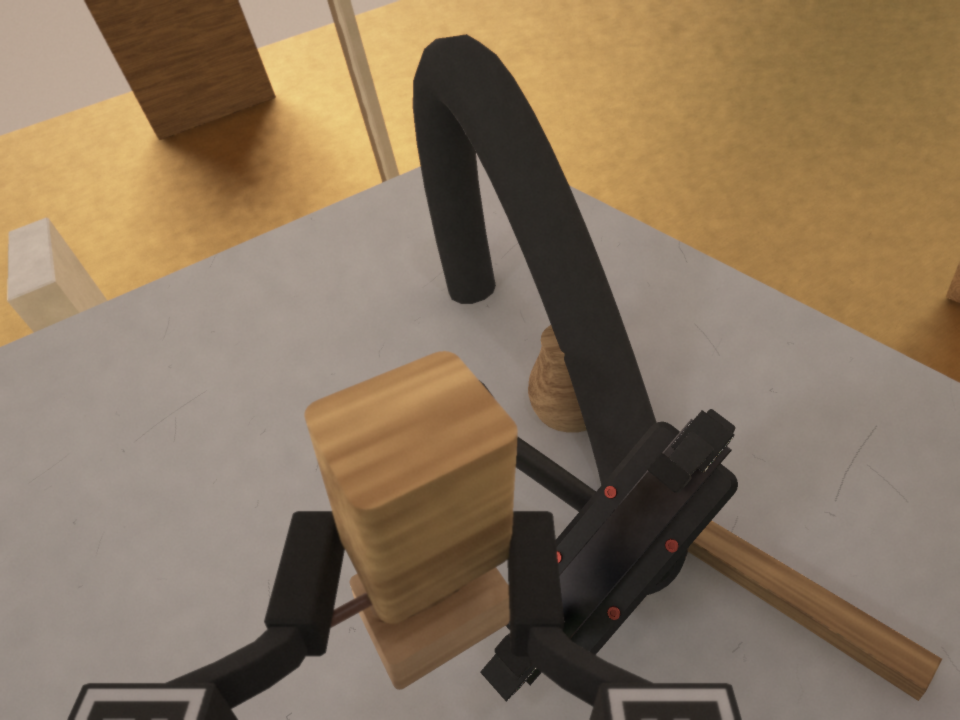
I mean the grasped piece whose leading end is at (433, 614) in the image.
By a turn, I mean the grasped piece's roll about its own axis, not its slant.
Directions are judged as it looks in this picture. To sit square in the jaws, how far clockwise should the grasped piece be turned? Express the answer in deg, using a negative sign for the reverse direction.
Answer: 31

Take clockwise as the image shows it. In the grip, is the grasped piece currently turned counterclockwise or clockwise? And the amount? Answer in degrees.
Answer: 31° counterclockwise
